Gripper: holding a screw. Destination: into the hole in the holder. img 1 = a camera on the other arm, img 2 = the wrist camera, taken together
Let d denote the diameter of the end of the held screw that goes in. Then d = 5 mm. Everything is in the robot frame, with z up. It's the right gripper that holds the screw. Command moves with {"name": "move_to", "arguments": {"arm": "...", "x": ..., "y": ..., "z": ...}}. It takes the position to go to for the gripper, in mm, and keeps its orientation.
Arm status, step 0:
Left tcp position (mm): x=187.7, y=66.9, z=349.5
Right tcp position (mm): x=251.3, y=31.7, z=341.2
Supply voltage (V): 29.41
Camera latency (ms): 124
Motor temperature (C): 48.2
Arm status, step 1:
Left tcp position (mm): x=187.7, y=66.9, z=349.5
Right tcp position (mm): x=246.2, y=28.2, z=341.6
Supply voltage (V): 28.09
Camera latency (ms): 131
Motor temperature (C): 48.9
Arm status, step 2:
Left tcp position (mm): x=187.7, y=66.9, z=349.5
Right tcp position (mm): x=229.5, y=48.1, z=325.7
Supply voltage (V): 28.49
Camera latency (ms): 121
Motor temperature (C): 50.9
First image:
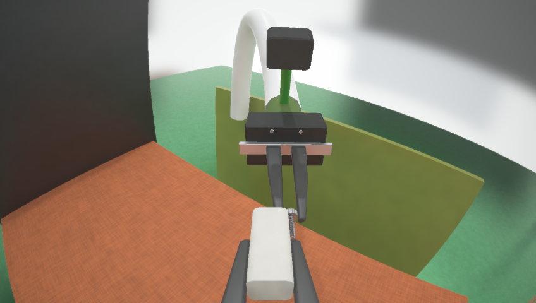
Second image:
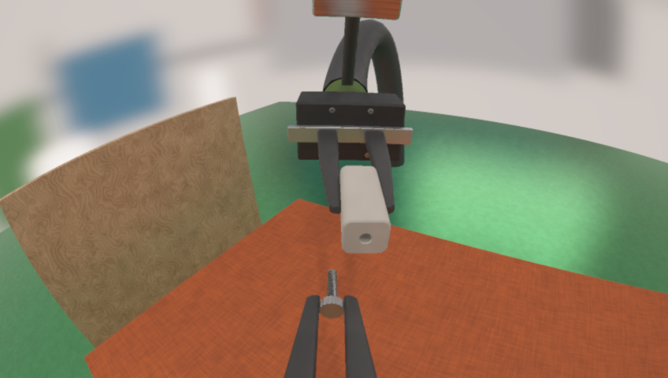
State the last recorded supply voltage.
28.49 V
